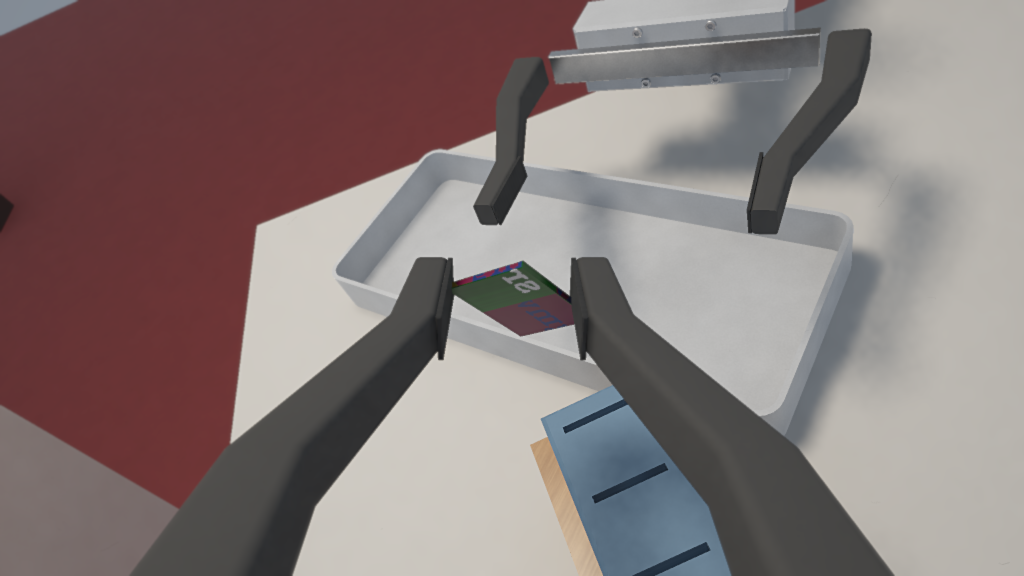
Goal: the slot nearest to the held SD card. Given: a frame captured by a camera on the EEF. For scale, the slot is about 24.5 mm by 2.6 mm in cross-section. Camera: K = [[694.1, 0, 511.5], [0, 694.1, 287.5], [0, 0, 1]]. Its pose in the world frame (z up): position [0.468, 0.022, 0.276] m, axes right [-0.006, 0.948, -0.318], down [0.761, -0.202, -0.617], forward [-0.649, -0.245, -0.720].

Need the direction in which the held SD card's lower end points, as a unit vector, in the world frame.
[-0.12, 0.32, -0.94]
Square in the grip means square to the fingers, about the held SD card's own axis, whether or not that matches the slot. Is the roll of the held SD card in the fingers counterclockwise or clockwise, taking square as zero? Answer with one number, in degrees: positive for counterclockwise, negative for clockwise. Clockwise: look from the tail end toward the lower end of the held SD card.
-6
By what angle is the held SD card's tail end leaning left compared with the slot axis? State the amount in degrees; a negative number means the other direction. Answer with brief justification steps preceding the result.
Lower end at (556, 325)
30 mm back along its center line: (488, 279)
If it were straight, that would be at (522, 255)
The difference has a component of 41.6 px left
At about 4.06 px/mm, that's 41.6 / 4.06 = 10.2 mm
Its tail end leans asin(10.2 / 30) = 20° that way, so its lower end points right
Final answer: 20
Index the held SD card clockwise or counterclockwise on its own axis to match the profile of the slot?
Counterclockwise
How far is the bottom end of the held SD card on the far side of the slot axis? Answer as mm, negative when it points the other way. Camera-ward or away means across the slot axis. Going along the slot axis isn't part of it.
-0.1
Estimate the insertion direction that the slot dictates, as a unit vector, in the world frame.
[0.00, 0.00, -1.00]
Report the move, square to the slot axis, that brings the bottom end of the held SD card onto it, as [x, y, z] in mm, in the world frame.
[-0.1, -0.2, 0.0]
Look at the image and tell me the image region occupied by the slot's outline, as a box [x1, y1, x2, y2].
[562, 396, 632, 433]
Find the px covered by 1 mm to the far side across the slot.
2.6
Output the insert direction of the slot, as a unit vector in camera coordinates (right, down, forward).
[0.32, 0.62, 0.72]
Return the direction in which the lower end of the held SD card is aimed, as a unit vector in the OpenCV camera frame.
[0.60, 0.42, 0.68]
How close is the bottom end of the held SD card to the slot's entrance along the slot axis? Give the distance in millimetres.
51.0 mm
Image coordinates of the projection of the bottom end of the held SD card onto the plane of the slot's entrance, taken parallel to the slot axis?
(598, 415)
